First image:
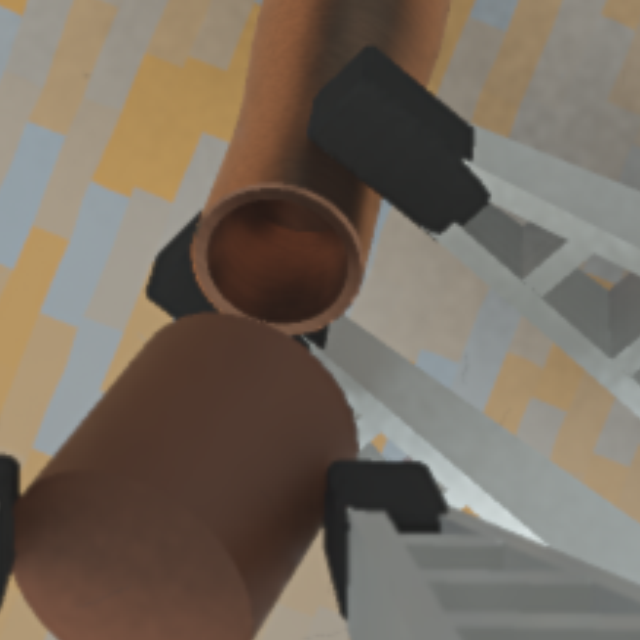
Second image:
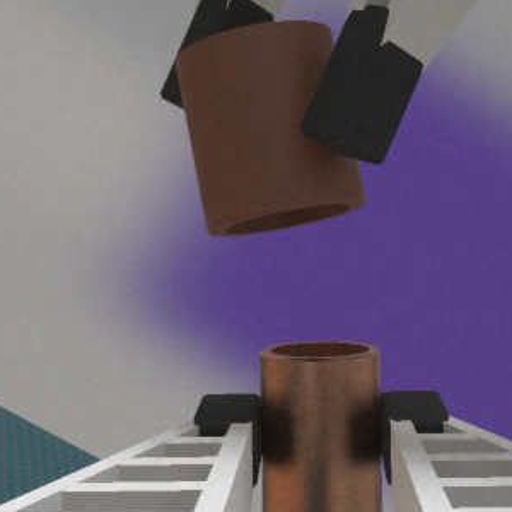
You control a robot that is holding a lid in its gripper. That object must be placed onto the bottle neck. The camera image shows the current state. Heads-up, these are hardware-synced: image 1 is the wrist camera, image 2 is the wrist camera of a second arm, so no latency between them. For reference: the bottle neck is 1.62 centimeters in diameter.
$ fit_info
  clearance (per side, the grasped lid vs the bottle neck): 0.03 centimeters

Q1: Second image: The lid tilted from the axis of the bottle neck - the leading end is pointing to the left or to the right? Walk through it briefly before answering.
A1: Leading end at [287, 219]
20 mm back along its center line: [258, 71]
If it were straight, that would be at [284, 64]
The difference has a component of 26.6 px to the left
At about 7.65 px/mm, that's 26.6 / 7.65 = 3.5 mm
Its rear end leans asin(3.5 / 20) = 10° that way, so its leading end points to the right
Final answer: right
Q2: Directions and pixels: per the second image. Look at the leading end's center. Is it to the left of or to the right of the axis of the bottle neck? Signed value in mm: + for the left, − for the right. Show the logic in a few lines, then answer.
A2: Leading end at [287, 219], bottle neck at [319, 349]
Gap along the axis ≈ 17.7 mm
Pushed straight on, it lands at [290, 353]
Its miss has a component of 29.6 px to the left
Scale that way ≈ 7.53 px/mm
Offset = 29.6 / 7.53 = 3.9 mm
Final answer: 3.9
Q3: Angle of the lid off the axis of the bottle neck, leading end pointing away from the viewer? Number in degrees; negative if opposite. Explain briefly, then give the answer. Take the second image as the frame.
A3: If it were straight, the lid would be seen about 88° from end-on
It's seen about 97° from end-on
Its rear end leans 97 - 88 = 9° away from the viewer, so its leading end points toward the viewer
Final answer: -9
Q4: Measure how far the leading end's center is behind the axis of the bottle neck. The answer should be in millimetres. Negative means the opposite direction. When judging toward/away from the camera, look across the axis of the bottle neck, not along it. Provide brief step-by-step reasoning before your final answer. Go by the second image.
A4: The second image: leading end at [287, 219], bottle neck at [319, 349]
The first image: leading end at [244, 416], bottle neck at [276, 262]
Let g be the gap along the axis, d the offset away from the second image's camera, and s the offset to the right in the second image
s ≈ -3.9 mm
In the second image it looks 17.0 mm out along the axis: 0.99 g + 0.15 d = 17.0
In the first image it looks 1.3 mm across the axis (right is positive): -0.91 d + 0.42 s = 1.3
Solving: g = 17.7 mm, d = -3.2 mm
Final answer: -3.2
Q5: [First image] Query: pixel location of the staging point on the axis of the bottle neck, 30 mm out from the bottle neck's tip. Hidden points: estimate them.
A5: [217, 451]
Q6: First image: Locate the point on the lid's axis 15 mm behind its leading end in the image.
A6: [170, 520]
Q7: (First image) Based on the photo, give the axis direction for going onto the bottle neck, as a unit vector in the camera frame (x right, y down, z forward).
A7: [0.22, -0.49, 0.84]
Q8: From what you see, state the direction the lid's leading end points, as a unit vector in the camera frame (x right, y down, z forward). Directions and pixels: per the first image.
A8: [0.44, -0.49, 0.75]
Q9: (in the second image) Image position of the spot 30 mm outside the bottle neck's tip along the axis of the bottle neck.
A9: [315, 124]
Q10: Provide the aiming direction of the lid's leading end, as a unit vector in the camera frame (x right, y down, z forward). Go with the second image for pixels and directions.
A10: [0.19, 0.98, -0.09]
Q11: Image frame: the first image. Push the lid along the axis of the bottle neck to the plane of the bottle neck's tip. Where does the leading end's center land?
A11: [276, 310]
